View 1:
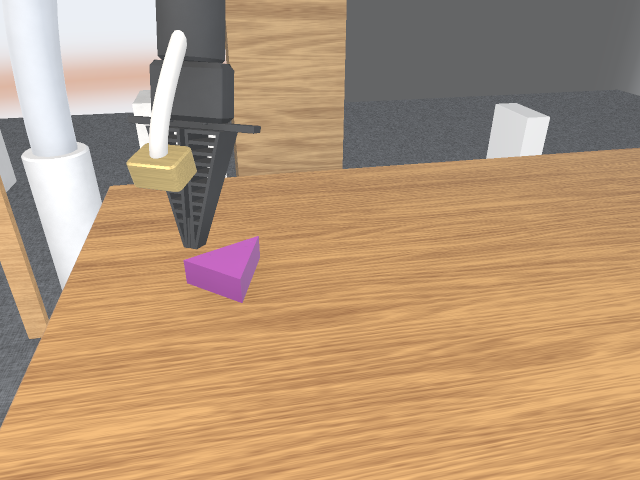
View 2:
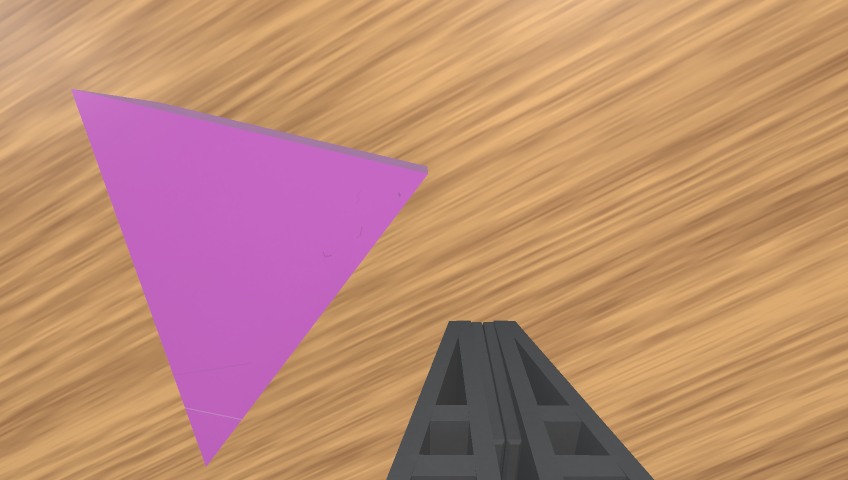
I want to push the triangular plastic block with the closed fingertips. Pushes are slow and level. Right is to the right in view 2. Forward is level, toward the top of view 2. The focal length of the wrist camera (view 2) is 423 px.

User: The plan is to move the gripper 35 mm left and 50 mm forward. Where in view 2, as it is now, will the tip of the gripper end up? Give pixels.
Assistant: [307, 117]

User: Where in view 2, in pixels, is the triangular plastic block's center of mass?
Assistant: [260, 243]

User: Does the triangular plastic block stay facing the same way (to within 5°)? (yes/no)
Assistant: no

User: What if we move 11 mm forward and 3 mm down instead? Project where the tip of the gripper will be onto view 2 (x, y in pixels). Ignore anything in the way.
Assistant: [479, 300]

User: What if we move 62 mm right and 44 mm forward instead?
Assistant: [803, 145]
